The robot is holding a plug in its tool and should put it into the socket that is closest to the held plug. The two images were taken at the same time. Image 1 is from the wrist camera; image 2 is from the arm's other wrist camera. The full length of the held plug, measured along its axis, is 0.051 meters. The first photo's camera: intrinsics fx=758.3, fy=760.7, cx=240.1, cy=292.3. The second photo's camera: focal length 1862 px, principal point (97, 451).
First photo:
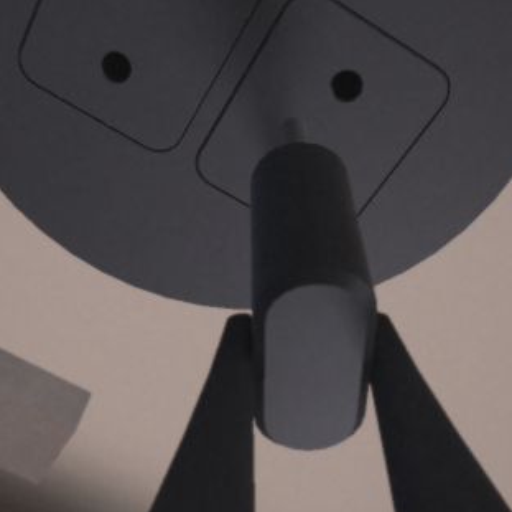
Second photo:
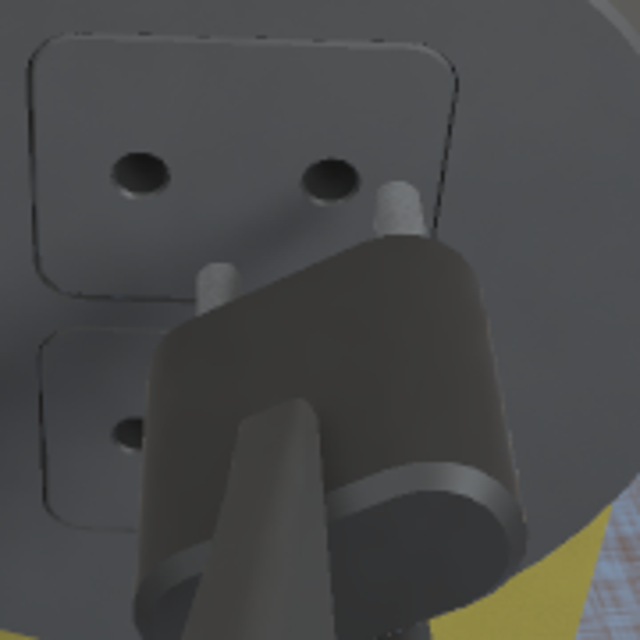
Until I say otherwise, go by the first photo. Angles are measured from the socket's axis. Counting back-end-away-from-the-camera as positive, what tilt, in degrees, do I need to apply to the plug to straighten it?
-3.7 degrees
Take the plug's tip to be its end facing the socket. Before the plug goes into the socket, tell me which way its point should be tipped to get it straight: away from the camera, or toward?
Away
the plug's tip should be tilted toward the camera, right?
no
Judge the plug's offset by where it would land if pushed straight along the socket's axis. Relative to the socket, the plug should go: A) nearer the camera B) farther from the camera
A
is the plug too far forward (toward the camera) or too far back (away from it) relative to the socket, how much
too far back, 6.0 mm
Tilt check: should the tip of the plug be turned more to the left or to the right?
right
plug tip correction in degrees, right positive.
6.3
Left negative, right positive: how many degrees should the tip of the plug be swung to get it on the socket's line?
6.3°
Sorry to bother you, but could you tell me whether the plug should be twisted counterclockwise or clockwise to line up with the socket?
Clockwise
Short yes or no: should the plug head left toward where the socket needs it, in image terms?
No
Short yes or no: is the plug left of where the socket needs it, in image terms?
Yes
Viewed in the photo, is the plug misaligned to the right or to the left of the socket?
Left
